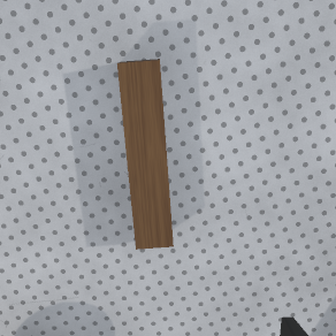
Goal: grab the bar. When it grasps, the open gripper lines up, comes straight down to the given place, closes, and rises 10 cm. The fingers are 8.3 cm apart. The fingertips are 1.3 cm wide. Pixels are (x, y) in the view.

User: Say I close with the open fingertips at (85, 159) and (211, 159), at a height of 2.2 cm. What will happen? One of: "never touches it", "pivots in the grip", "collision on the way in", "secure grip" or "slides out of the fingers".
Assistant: secure grip
